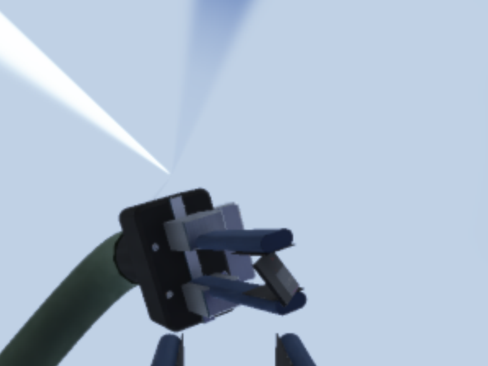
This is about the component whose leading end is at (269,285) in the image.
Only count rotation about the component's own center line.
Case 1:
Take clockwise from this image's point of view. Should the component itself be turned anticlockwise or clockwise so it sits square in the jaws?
Clockwise
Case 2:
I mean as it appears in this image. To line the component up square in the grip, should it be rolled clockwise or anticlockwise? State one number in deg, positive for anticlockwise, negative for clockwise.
-25
